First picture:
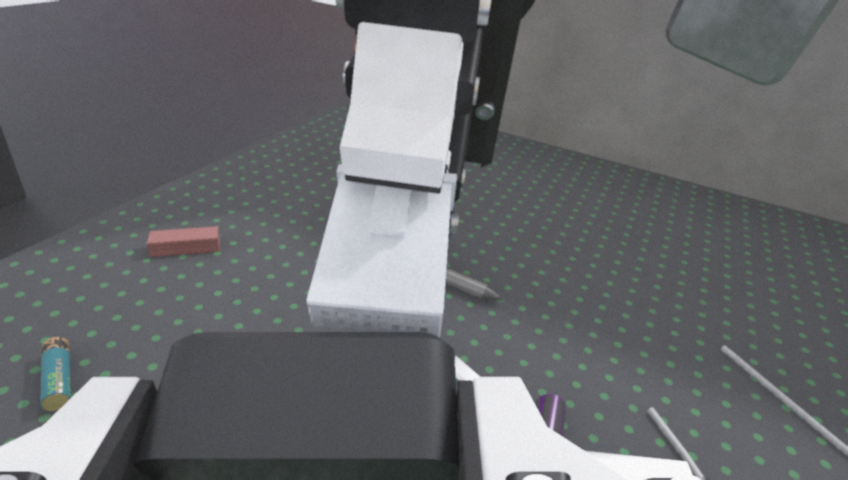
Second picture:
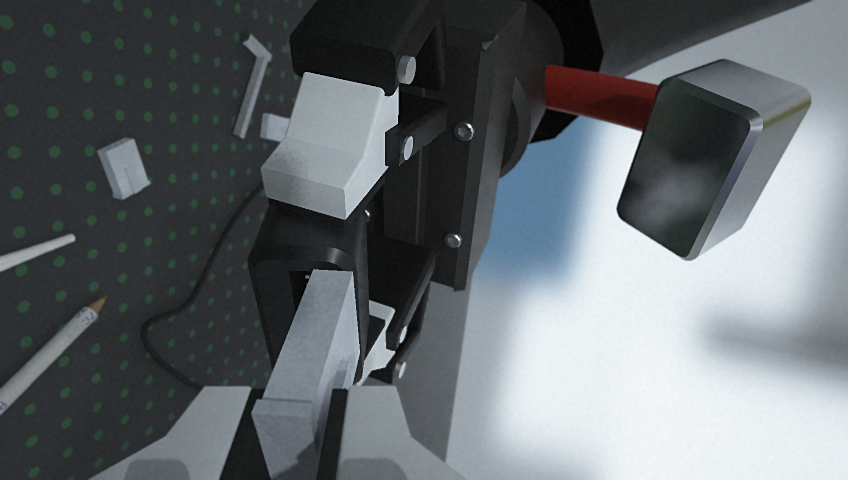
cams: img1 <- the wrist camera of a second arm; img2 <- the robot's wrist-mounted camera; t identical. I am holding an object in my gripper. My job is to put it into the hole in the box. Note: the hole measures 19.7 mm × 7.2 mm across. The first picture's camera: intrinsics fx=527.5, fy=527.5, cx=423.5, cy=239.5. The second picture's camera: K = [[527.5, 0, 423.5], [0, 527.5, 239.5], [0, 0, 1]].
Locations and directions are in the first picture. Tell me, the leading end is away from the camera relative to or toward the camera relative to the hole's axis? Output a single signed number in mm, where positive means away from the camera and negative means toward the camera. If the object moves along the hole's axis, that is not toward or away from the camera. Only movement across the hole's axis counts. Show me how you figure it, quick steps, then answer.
The first picture: leading end at (375, 321), hole at (358, 350)
The second picture: leading end at (338, 312), hole at (315, 311)
Let g be the gap along the axis, d the offset away from the first picture's camera, and s the offset to the right in the first picture
s ≈ 2.0 mm
In the first picture it looks 4.2 mm out along the axis: 0.91 g - 0.42 d + 0.01 s = 4.2
In the second picture it looks 3.9 mm across the axis (right is positive): -0.94 d - 0.35 s = 3.9
Solving: g = 2.3 mm, d = -4.9 mm
Answer: -4.9

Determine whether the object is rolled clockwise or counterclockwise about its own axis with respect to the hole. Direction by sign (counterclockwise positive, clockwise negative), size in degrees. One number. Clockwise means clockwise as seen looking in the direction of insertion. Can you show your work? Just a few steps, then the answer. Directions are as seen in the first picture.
Across its leading end, its midline runs from (309, 315) to (441, 327)
Matched to the hole, that would run from (309, 316) to (441, 326)
So it's rolled about 2° counterclockwise
Answer: 2

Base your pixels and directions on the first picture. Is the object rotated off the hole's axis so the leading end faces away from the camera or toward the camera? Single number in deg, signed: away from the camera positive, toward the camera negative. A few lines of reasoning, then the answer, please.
Leading end at (375, 321)
20 mm back along its center line: (391, 219)
If it were straight, that would be at (381, 213)
The difference has a component of 4.3 px away from the camera
At about 3.81 px/mm, that's 4.3 / 3.81 = 1.1 mm
Its tail end leans asin(1.1 / 20) = 3° that way, so its leading end points toward the camera
Answer: -3

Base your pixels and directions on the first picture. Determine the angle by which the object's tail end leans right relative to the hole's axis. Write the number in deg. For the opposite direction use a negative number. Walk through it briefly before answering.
Leading end at (375, 321)
20 mm back along its center line: (391, 219)
If it were straight, that would be at (381, 213)
The difference has a component of 10.4 px right
At about 6.02 px/mm, that's 10.4 / 6.02 = 1.7 mm
Its tail end leans asin(1.7 / 20) = 5° that way, so its leading end points left
Answer: 5
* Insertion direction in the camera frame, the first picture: [0.00, 0.80, -0.60]
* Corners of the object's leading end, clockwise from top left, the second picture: (313, 268), (353, 270), (360, 351), (325, 349)
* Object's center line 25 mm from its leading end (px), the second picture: (299, 439)
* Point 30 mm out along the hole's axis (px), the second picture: (277, 475)
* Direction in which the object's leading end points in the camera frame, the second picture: [0.08, -0.58, 0.81]
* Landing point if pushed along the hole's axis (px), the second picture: (340, 302)
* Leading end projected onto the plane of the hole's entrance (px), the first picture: (374, 336)

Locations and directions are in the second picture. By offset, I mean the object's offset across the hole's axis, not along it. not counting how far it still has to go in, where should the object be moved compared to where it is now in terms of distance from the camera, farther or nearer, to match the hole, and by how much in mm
farther, 3.5 mm

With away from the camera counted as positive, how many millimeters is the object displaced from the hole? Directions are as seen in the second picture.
-3.5 mm
